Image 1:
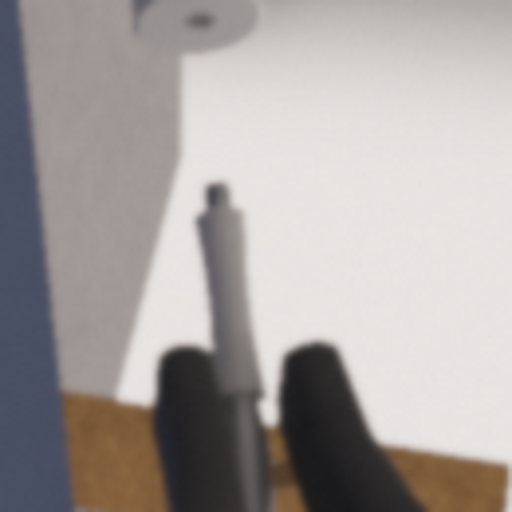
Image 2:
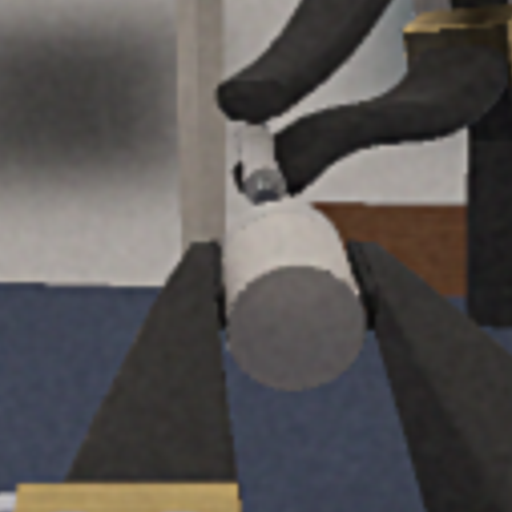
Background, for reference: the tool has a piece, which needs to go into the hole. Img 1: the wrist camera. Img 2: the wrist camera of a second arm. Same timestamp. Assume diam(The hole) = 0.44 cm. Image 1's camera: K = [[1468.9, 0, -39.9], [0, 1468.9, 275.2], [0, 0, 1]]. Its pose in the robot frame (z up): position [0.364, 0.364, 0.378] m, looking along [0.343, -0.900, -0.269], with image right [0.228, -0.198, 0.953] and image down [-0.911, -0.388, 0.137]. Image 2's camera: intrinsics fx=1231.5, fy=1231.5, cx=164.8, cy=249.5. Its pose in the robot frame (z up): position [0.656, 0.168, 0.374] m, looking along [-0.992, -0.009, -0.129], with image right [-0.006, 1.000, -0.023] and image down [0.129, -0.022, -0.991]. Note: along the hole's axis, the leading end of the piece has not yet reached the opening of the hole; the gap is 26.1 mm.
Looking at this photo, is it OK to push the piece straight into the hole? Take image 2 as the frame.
Yes. It's lined up and straight, so slide it straight in.
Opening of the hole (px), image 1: [198, 22]
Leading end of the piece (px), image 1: [216, 186]
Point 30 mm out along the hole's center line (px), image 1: [218, 212]
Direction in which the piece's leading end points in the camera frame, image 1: [-0.03, -0.92, 0.40]
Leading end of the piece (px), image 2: [266, 197]
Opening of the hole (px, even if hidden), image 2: [280, 257]
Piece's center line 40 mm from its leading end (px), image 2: [251, 127]
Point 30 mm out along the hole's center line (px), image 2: [264, 189]
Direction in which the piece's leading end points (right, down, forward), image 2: [0.00, 0.38, -0.92]
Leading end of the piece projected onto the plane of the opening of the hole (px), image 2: [280, 257]
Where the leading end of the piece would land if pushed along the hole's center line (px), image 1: [198, 22]

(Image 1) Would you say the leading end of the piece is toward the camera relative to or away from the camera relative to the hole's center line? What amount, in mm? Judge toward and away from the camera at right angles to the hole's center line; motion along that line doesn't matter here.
Toward, 0.1 mm
